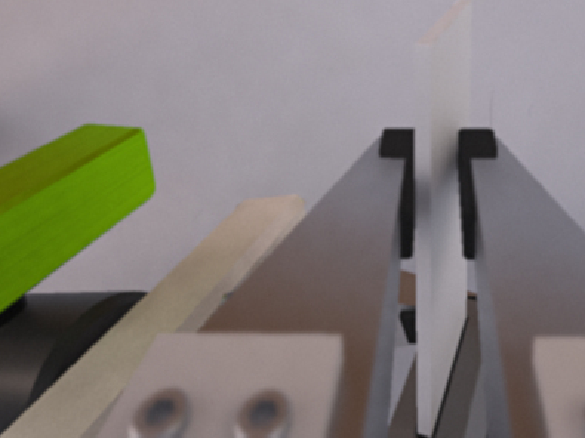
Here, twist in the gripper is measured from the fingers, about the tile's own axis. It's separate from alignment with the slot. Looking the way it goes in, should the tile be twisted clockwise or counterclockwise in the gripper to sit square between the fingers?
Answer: It should be twisted counterclockwise in the gripper.
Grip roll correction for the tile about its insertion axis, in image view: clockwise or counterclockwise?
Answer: counterclockwise
